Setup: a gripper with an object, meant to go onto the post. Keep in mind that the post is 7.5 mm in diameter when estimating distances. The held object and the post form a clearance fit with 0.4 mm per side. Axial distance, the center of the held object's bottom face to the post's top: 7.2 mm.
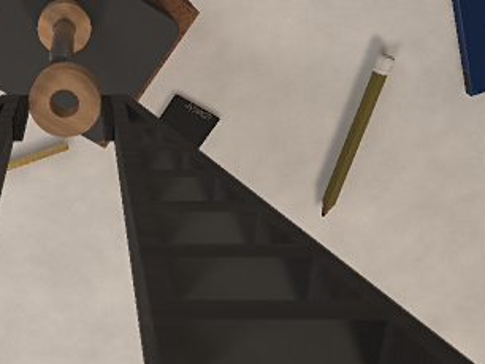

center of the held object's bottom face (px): [66, 95]
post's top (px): [60, 67]
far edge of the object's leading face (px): [64, 127]
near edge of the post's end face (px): [61, 55]
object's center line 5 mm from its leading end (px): [65, 100]
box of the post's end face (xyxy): [48, 55, 73, 79]
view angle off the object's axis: 19°
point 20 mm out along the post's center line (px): [58, 92]
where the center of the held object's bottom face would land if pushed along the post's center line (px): [67, 86]
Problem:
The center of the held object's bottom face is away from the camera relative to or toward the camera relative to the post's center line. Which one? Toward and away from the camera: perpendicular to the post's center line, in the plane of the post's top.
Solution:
away
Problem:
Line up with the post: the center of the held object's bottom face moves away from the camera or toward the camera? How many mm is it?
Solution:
5.6 mm toward
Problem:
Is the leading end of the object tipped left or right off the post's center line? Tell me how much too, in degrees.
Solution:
4° right
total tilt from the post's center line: 5°
